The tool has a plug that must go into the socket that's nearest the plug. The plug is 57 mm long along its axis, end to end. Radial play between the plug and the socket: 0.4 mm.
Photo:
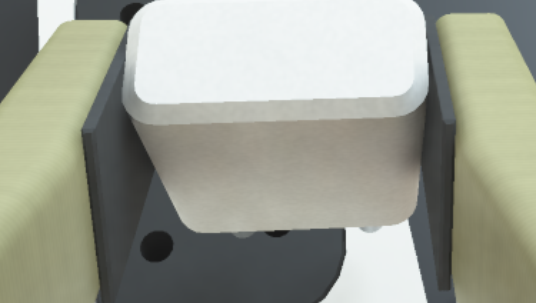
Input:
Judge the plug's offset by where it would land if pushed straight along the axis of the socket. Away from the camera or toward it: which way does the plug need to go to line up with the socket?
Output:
away

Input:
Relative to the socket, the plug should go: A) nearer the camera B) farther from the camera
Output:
B

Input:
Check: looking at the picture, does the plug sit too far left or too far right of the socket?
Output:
Too far right

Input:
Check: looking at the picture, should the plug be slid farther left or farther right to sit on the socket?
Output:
Farther left

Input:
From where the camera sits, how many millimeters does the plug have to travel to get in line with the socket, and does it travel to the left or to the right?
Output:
13.7 mm, to the left

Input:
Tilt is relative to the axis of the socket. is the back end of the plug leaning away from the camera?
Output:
no

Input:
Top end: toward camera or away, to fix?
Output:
away

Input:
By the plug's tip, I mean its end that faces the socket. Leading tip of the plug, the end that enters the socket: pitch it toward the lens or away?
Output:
Toward the lens

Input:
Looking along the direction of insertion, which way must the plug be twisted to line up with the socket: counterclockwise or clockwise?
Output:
counterclockwise

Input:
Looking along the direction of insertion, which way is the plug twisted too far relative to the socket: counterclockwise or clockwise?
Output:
clockwise

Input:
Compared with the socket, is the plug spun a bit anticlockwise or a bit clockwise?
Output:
clockwise
